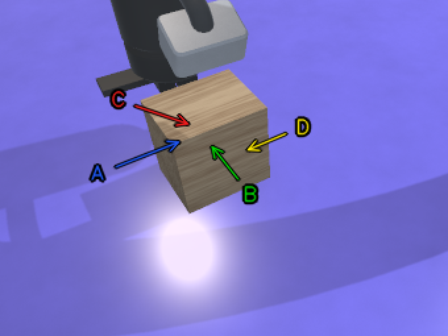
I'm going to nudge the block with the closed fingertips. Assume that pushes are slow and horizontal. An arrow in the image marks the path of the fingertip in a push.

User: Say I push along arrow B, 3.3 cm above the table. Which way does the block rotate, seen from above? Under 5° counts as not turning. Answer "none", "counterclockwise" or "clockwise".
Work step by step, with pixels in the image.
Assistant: The push goes from (238, 179) to (212, 147).
In the image, it goes mostly up.
The center of mass is at (209, 141).
The push's line passes through the center of mass.
Pushing up, through the center of mass, slides it with almost no turn.
Answer: none
